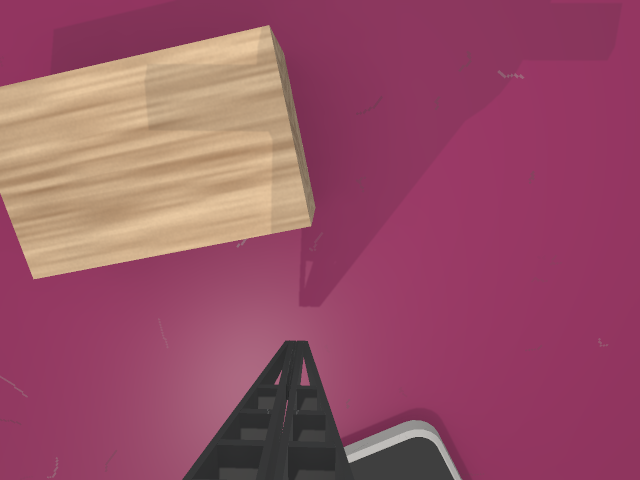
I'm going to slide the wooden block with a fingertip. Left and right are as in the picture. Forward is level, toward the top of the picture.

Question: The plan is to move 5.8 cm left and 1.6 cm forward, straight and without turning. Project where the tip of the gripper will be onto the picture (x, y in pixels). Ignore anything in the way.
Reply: (116, 300)

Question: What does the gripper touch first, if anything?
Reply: Nothing
